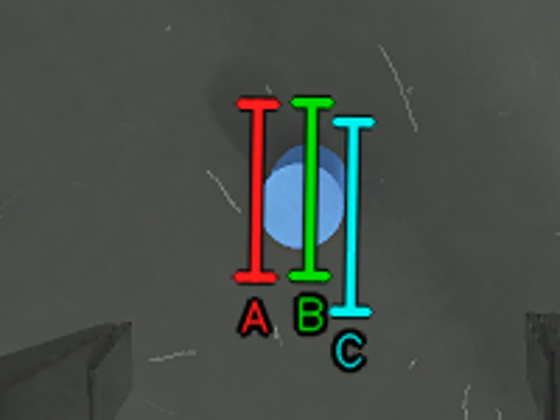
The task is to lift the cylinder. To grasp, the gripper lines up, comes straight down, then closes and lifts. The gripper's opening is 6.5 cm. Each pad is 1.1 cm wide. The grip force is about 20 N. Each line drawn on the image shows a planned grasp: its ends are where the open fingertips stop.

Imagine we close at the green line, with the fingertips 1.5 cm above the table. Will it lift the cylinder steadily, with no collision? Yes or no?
Yes
